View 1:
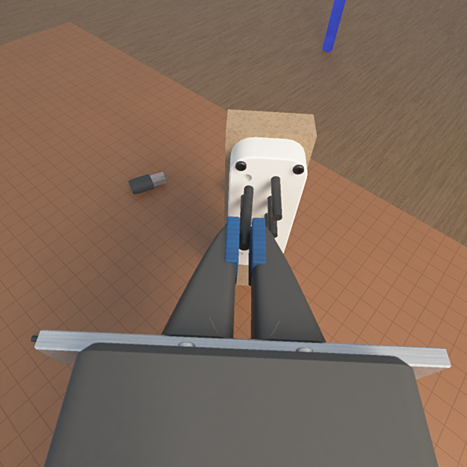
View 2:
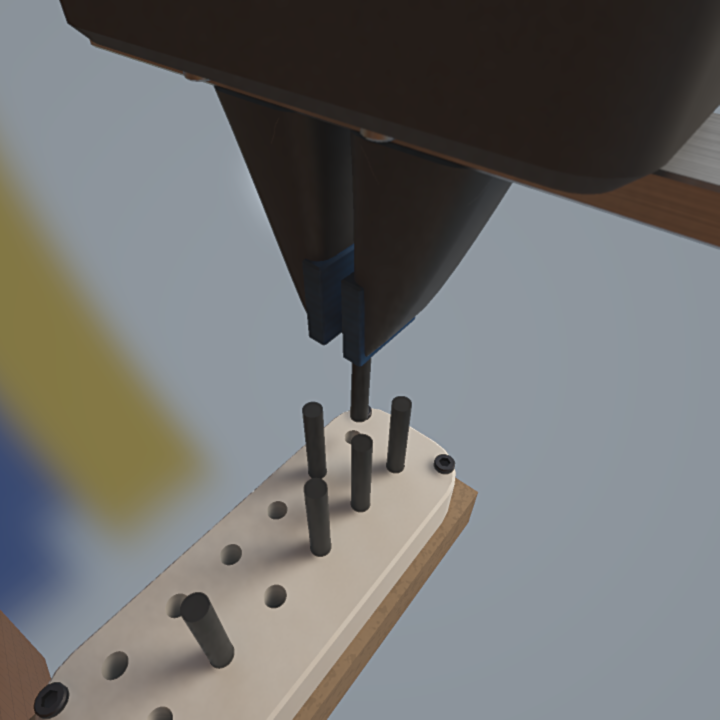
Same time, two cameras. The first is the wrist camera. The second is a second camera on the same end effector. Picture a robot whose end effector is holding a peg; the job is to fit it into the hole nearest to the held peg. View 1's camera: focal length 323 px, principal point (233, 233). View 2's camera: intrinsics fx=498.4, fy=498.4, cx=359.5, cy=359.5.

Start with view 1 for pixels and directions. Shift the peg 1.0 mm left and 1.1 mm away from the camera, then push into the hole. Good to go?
No. Swing the peg's back end 2° right and 5° away from the camera, pivoting on its tip. Then make that move, and slide it straight in.
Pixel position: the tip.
(248, 188)
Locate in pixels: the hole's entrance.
(247, 177)
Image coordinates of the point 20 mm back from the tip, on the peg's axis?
(246, 218)
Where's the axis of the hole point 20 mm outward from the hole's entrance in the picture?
(246, 208)
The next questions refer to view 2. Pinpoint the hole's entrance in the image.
(353, 437)
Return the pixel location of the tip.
(358, 416)
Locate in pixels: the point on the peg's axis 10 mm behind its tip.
(360, 387)
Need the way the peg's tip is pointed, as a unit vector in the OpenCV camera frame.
[-0.03, 0.79, 0.61]
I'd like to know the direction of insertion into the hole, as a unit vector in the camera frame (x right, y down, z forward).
[-0.01, 0.72, 0.69]
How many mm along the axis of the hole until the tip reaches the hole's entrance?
8.6 mm
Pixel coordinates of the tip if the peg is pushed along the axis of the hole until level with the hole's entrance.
(358, 436)
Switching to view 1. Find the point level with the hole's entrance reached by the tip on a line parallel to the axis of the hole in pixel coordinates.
(249, 176)
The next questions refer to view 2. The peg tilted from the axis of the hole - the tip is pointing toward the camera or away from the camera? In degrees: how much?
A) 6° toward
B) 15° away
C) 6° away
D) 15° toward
A
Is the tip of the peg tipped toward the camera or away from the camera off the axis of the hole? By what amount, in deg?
6° toward
